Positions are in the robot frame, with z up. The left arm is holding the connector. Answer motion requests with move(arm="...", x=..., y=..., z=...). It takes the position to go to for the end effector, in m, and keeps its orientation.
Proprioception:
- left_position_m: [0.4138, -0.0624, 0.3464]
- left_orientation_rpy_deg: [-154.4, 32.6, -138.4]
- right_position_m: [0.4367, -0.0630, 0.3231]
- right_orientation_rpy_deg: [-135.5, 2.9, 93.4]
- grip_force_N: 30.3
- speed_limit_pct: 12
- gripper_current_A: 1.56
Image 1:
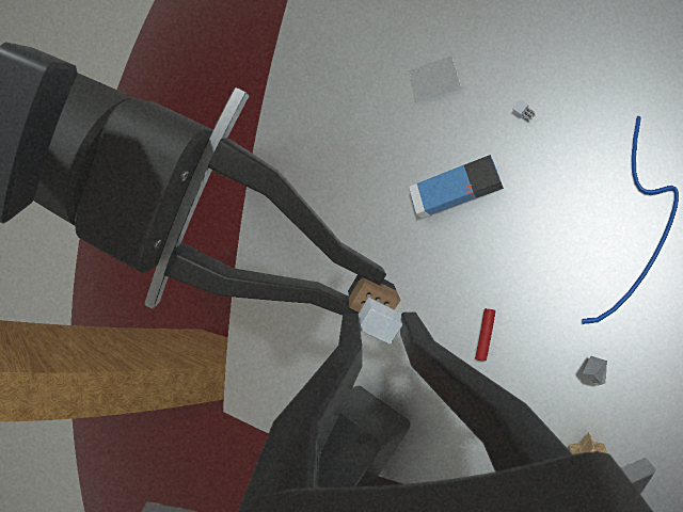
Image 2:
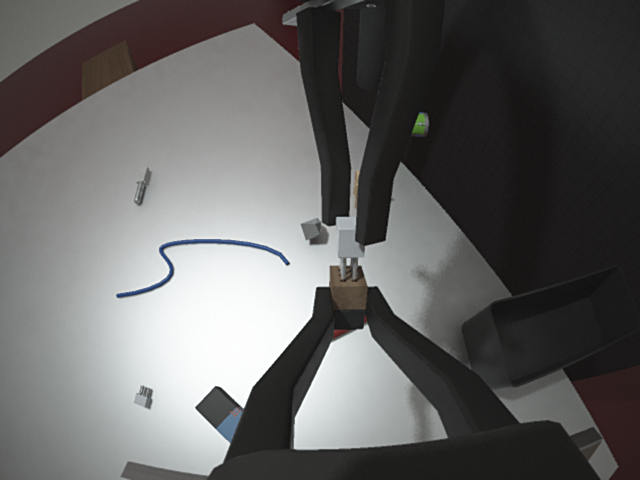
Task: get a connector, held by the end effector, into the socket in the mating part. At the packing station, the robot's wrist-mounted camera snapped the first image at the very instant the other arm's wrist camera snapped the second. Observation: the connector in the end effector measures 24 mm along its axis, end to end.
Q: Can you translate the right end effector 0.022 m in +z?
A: move(arm="right", x=0.4367, y=-0.0630, z=0.3451)
